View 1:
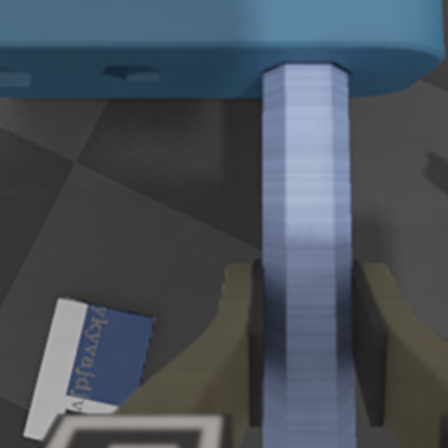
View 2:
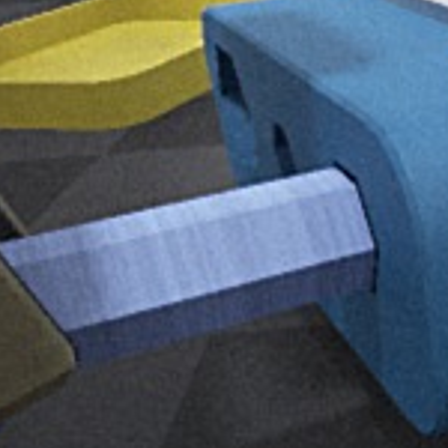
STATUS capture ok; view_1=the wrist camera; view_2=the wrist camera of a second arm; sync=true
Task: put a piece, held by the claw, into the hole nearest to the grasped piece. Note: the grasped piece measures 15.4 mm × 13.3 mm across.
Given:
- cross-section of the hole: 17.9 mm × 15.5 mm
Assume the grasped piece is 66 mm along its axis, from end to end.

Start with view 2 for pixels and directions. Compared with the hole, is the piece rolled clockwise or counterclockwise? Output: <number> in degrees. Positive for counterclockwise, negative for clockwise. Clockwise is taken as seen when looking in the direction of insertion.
0
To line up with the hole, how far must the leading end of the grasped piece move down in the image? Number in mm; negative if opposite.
0.0
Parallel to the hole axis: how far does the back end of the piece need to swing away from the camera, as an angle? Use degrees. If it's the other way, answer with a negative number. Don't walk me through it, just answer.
0
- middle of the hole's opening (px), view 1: [305, 73]
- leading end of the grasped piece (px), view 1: [305, 74]
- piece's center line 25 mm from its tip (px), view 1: [306, 213]
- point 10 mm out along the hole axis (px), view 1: [305, 127]
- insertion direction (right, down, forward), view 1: [0.00, -0.99, 0.14]
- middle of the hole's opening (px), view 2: [354, 226]
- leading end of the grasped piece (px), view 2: [352, 226]
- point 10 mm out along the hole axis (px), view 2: [274, 246]
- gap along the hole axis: 0.1 mm
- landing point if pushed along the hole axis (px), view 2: [354, 226]
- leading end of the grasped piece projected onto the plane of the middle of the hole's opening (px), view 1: [305, 73]
